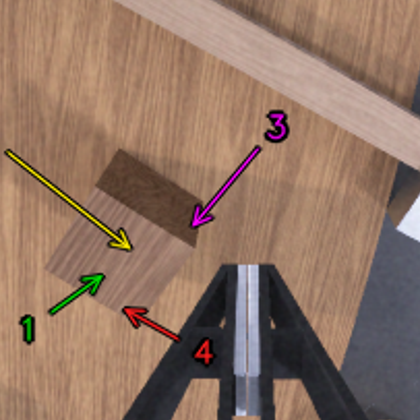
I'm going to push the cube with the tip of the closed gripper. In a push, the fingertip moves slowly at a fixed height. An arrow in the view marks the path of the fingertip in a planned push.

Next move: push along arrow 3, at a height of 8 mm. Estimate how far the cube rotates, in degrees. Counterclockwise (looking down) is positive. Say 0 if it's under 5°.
-24
